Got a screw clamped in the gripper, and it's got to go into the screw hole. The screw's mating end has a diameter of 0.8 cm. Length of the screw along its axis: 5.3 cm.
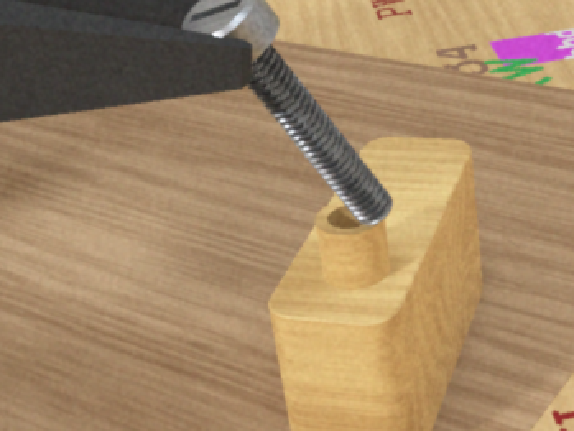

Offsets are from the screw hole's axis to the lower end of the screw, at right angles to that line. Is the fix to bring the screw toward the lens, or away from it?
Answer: Away from the lens, 4 mm.

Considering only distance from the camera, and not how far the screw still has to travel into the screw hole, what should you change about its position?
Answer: Move it farther from the camera

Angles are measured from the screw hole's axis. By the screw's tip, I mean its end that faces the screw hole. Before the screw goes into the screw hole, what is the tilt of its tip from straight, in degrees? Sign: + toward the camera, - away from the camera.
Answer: -12°

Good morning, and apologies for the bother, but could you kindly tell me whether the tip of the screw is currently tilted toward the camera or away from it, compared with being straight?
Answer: Away

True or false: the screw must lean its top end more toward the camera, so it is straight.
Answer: False

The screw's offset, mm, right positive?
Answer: 5 mm

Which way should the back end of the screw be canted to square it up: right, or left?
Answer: It should be canted right.
